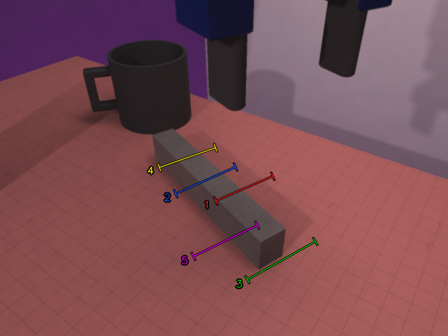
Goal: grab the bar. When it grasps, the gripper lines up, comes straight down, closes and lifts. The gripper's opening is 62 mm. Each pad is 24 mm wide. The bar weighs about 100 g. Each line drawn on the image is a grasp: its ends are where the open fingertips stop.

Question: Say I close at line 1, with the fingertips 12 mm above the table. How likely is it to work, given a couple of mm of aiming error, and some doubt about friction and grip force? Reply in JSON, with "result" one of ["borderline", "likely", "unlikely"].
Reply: {"result": "unlikely"}
